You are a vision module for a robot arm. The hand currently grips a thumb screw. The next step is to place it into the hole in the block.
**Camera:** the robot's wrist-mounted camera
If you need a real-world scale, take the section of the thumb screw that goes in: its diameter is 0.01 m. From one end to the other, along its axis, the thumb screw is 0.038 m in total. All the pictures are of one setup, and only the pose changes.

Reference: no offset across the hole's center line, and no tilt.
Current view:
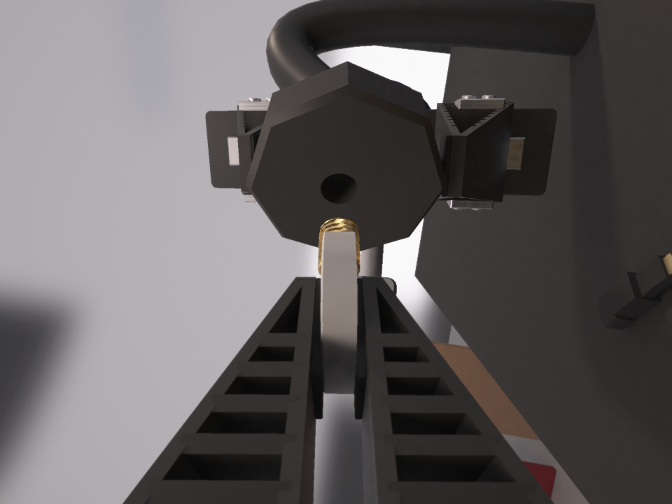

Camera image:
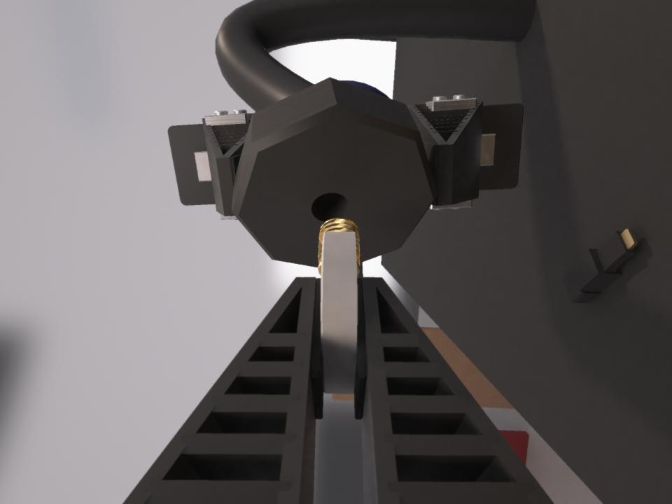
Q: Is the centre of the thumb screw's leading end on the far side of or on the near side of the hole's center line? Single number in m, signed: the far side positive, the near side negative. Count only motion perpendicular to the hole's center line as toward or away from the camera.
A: -0.0017
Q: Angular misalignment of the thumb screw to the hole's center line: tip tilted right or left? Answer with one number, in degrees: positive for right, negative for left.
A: 7
